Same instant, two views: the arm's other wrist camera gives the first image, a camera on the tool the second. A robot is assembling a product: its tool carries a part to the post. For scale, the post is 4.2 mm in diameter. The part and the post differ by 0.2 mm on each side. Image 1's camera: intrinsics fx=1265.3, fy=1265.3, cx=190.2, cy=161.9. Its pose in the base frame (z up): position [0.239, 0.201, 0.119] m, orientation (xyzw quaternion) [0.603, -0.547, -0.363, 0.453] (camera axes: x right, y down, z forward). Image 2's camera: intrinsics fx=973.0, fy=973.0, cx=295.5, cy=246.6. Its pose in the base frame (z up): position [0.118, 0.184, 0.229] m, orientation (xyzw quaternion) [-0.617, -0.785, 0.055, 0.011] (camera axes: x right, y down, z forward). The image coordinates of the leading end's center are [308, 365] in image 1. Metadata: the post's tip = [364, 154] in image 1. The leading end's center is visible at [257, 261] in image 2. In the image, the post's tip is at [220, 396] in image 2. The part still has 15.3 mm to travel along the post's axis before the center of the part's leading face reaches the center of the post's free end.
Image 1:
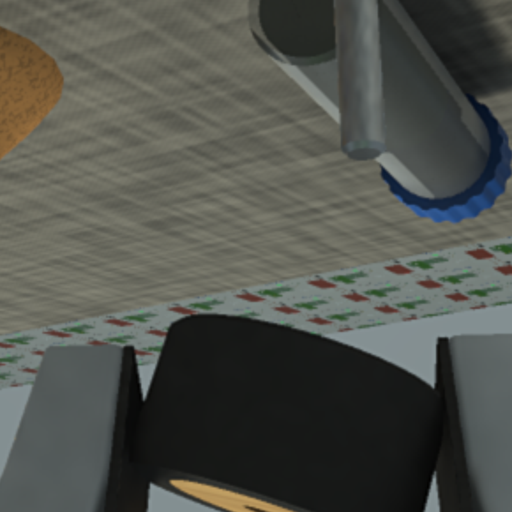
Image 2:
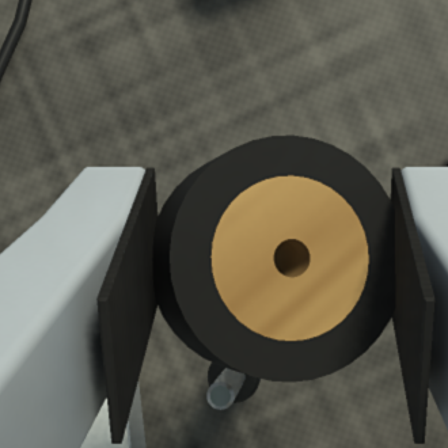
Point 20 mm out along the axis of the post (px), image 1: [376, 364]
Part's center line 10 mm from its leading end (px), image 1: [281, 458]
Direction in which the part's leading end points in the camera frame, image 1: [0.31, -0.89, 0.33]
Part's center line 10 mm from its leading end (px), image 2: [278, 259]
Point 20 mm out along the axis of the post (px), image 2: [208, 413]
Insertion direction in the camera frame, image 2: [0.00, 0.04, 1.00]
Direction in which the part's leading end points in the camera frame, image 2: [-0.31, 0.04, 0.95]
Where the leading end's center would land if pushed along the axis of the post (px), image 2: [261, 264]
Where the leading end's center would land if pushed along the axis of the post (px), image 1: [303, 226]

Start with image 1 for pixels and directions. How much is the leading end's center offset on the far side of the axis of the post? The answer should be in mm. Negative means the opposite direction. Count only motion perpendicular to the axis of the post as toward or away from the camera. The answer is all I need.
+20

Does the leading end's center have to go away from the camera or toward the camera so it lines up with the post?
Toward

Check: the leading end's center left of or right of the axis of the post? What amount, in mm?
6 mm left

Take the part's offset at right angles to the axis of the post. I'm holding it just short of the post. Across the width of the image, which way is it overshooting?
To the left.

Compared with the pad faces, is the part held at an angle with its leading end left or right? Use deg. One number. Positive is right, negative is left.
+18

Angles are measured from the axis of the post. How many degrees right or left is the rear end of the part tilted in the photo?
18° left.

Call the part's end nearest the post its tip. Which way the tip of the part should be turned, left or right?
It should be turned to the left.

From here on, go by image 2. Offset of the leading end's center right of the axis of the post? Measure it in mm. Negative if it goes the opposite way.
+6

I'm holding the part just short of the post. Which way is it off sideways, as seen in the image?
Right.
